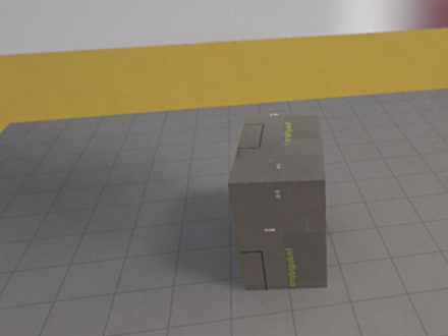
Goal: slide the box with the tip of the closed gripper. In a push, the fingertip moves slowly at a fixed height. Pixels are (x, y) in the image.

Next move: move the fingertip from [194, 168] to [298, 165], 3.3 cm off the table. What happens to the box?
It slides, and turns clockwise by about 40° (seen from above).
